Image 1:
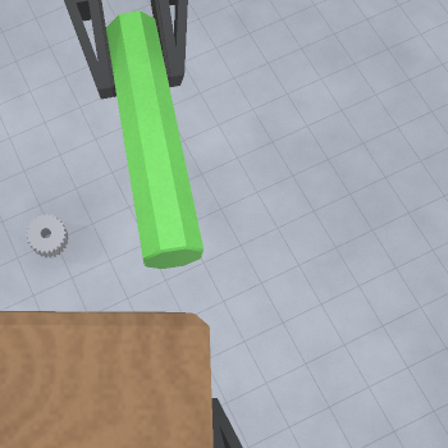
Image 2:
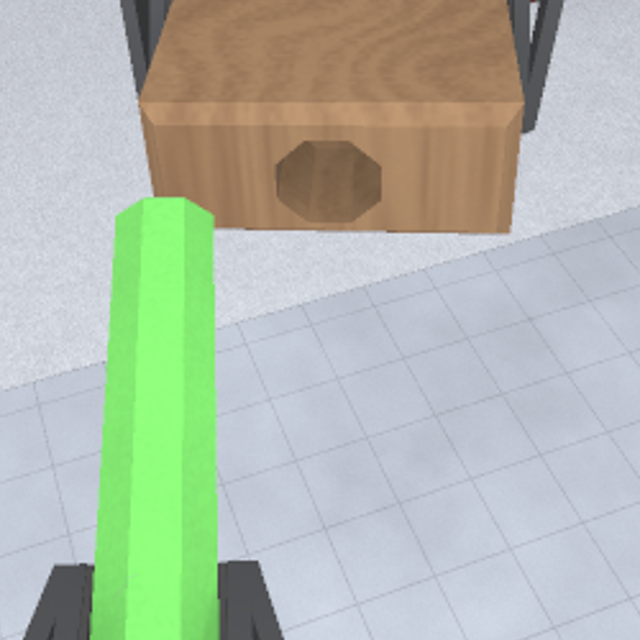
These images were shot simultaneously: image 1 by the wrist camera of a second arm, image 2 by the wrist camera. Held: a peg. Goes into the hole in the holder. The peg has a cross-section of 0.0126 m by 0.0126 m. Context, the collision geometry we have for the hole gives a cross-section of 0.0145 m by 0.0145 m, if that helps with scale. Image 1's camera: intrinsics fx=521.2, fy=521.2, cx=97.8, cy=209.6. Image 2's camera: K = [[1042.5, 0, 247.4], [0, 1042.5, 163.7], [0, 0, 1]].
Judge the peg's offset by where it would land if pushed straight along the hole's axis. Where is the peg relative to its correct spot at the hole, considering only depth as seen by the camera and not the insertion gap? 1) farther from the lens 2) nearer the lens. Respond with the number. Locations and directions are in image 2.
1

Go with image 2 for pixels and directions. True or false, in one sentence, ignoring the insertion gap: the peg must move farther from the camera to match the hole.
False, it must not move farther from the camera.

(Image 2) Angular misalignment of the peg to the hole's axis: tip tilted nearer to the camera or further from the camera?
nearer

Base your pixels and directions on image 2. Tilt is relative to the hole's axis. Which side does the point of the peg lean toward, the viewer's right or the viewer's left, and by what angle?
The viewer's left, 10°

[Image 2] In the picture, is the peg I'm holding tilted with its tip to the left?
Yes

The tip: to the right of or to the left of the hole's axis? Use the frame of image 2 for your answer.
left

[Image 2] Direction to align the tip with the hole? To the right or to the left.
right
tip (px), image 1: [173, 259]
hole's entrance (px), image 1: [74, 312]
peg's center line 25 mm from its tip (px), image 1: [154, 156]
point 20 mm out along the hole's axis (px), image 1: [75, 217]
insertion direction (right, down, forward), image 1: [-0.01, 0.98, -0.18]
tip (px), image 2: [165, 224]
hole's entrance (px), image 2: [328, 183]
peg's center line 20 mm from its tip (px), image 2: [162, 360]
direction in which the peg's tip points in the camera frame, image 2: [-0.03, -0.77, 0.63]
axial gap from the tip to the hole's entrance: 11.0 mm
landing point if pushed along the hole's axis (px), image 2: [178, 172]
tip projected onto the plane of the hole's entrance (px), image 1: [174, 312]
